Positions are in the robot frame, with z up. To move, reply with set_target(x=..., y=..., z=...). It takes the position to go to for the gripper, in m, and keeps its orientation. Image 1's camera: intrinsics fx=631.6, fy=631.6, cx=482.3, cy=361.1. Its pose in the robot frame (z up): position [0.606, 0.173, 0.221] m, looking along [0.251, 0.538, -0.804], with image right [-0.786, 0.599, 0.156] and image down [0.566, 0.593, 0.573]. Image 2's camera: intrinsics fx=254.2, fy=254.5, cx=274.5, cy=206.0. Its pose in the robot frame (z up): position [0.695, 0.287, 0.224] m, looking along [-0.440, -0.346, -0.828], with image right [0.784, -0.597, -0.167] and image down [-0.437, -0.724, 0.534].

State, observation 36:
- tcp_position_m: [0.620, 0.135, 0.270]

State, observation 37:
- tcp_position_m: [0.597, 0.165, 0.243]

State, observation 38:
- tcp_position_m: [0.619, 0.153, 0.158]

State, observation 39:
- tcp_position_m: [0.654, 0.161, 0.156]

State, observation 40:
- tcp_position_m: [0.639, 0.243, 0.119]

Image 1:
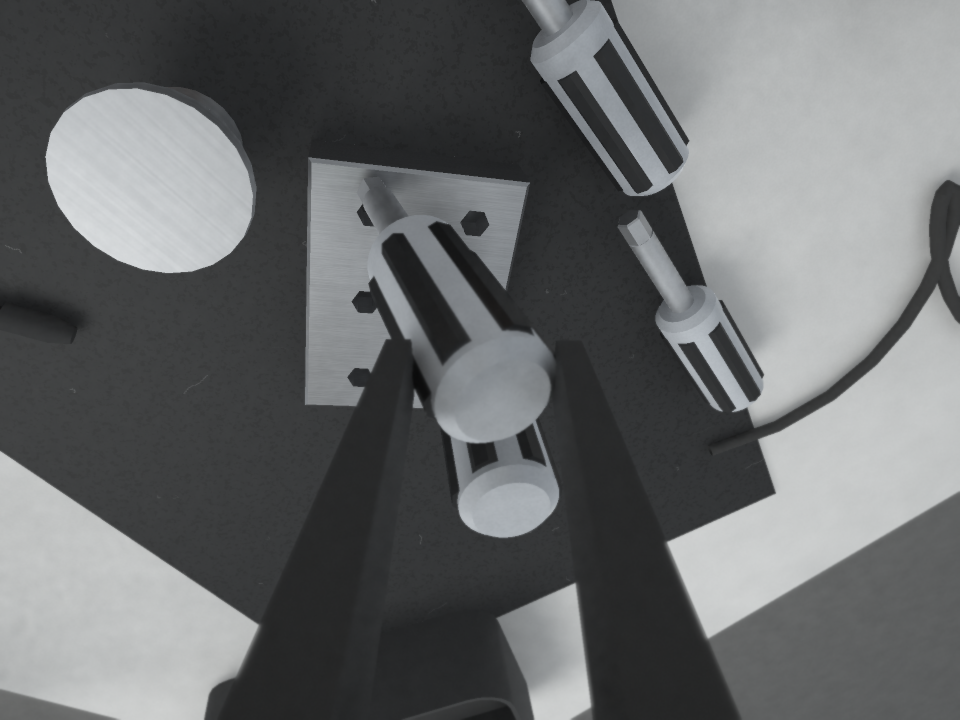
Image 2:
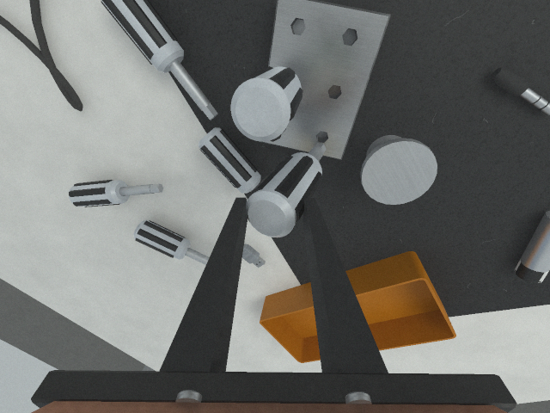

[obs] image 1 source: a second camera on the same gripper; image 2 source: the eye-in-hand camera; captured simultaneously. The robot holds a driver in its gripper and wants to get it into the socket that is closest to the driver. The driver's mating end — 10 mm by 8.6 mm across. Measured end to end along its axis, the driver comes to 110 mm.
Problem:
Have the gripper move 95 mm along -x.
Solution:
set_target(x=0.544, y=0.243, z=0.119)

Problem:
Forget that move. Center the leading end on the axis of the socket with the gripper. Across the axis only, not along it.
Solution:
set_target(x=0.645, y=0.250, z=0.119)
